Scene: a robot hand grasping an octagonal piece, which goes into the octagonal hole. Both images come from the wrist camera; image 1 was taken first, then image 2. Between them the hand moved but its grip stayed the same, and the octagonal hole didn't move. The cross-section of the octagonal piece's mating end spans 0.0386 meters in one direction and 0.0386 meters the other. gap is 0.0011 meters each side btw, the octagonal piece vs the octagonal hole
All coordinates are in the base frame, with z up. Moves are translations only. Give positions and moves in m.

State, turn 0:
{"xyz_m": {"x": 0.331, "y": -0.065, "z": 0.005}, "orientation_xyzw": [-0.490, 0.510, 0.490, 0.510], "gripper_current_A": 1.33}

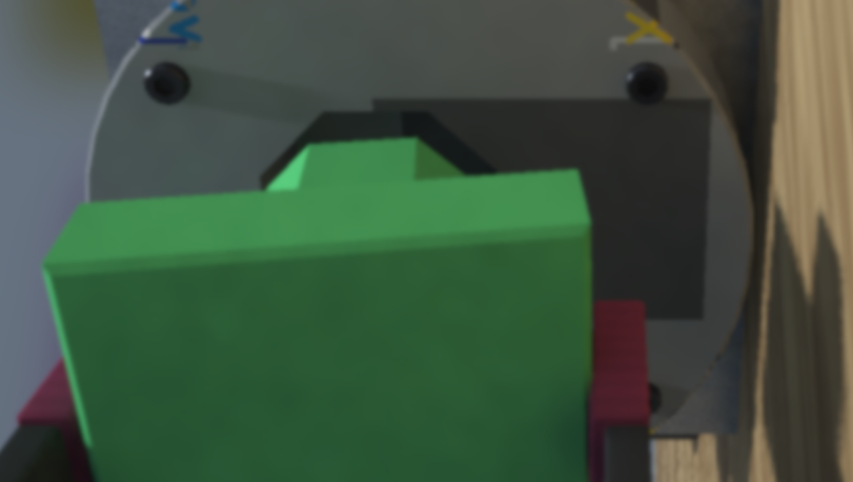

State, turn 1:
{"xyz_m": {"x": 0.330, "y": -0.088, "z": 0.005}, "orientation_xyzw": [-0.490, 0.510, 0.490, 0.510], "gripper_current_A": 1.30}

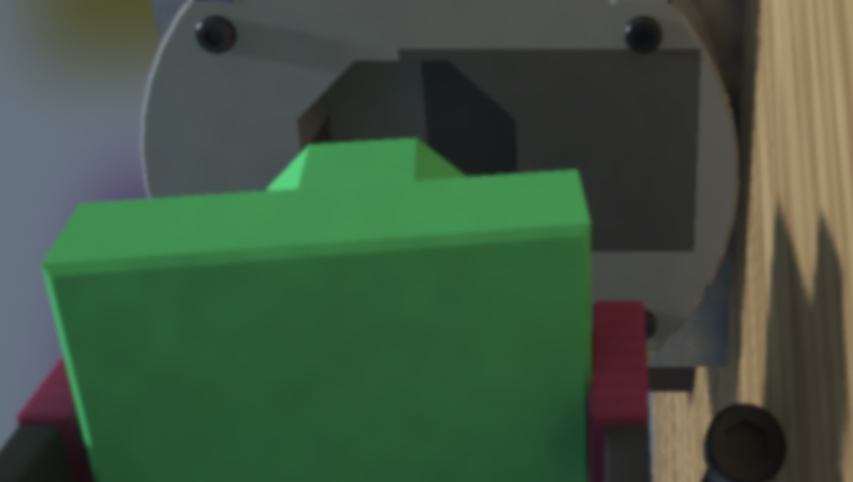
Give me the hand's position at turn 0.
{"x": 0.331, "y": -0.065, "z": 0.005}
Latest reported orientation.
[-0.490, 0.510, 0.490, 0.510]
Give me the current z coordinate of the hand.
0.005 m
